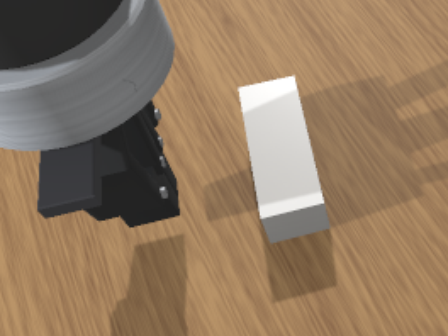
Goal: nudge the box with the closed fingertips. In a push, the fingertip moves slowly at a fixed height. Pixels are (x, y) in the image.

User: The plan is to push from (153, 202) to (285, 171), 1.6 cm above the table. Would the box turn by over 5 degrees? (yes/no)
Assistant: yes
